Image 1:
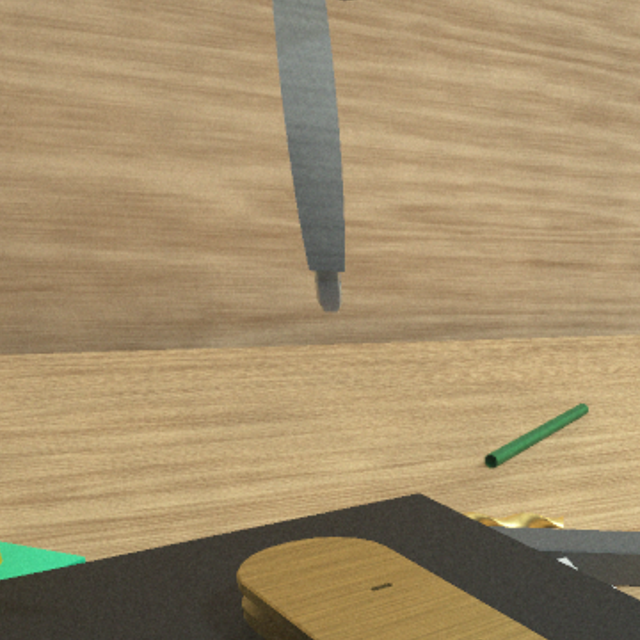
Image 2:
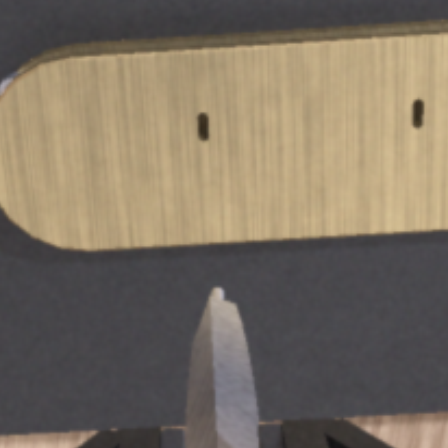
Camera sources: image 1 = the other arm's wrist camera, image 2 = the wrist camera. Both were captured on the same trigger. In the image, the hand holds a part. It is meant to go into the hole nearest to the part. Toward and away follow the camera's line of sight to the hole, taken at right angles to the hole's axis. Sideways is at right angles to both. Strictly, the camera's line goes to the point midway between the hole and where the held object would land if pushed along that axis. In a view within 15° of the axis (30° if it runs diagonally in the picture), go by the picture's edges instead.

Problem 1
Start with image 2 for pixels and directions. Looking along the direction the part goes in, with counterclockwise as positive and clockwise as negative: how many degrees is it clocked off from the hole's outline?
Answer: -23°
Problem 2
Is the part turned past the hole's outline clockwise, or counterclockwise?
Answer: clockwise
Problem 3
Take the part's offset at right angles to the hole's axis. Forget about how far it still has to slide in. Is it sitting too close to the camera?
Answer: No
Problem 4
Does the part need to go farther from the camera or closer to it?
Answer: Closer to the camera, by 3.5 mm.
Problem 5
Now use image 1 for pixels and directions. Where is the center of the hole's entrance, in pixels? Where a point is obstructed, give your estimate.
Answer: (381, 587)
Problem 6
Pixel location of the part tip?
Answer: (331, 311)
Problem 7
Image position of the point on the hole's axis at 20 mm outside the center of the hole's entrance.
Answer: (370, 486)
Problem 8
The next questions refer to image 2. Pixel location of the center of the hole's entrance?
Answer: (203, 126)
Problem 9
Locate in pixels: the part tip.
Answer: (212, 296)
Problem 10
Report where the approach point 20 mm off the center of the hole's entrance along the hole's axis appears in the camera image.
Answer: (205, 171)
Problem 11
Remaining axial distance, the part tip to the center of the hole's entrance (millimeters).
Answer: 50.4 mm
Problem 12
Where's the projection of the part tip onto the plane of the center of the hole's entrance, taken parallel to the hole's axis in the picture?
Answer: (204, 150)
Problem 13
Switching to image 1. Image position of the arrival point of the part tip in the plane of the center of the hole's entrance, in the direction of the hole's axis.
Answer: (363, 591)
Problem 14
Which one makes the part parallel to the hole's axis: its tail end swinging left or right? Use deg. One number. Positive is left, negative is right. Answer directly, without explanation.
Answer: +1
